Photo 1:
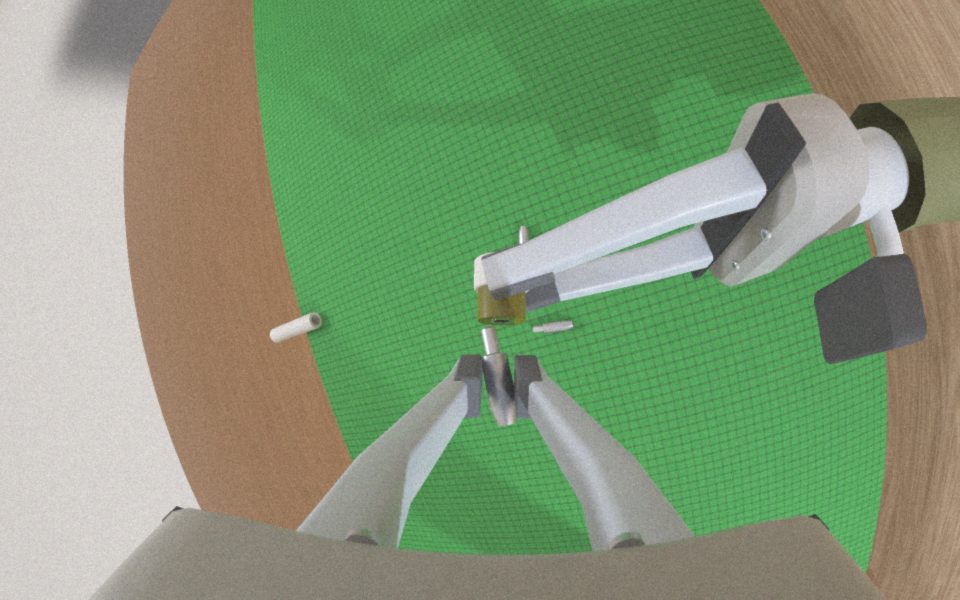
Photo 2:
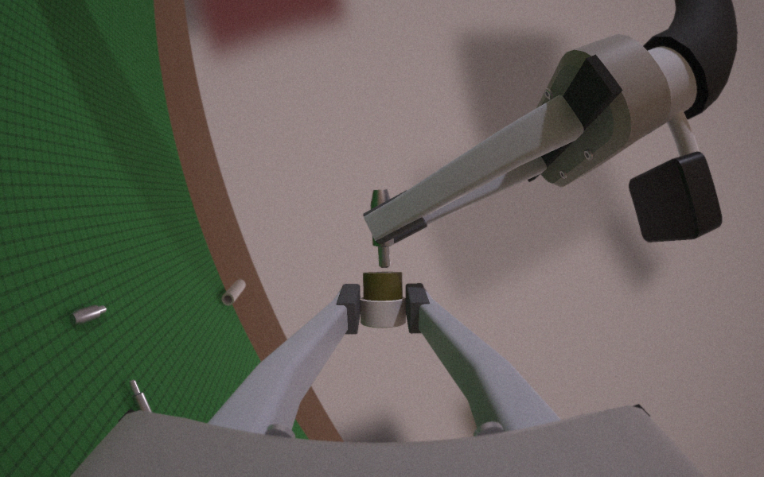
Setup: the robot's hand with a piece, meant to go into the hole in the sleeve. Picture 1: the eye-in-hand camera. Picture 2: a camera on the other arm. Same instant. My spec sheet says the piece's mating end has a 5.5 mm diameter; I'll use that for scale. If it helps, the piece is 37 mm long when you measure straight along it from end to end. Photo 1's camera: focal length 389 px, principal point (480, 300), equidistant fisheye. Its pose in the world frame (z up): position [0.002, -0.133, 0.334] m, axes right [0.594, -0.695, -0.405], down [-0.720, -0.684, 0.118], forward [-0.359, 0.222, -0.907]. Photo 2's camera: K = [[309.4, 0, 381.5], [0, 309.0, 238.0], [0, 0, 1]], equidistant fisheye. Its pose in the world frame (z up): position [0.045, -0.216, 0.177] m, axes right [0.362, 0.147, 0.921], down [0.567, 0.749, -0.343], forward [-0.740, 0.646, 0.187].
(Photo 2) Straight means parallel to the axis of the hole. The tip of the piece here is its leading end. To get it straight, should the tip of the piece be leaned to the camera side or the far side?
Lean it 12° to the camera side.
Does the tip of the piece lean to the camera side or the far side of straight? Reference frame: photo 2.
It leans to the far side, by 12°.
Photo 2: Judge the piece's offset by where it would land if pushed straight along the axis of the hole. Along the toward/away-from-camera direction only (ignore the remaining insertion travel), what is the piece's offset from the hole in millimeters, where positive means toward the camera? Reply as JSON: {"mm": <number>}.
{"mm": -5.0}
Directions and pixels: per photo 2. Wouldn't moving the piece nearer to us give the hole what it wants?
Yes
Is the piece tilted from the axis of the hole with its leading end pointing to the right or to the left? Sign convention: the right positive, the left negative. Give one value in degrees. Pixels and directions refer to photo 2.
+3
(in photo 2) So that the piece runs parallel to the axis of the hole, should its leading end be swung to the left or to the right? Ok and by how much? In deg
Left, 3°
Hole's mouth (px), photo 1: (501, 321)
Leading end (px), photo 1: (487, 327)
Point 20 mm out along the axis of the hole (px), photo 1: (501, 374)
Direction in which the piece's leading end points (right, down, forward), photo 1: [-0.19, -0.95, 0.25]
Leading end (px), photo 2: (384, 267)
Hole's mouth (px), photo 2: (382, 272)
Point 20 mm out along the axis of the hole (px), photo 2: (382, 229)
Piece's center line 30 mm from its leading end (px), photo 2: (381, 204)
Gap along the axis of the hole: 2.4 mm
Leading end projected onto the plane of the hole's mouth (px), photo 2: (384, 272)
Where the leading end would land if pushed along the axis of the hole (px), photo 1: (488, 321)
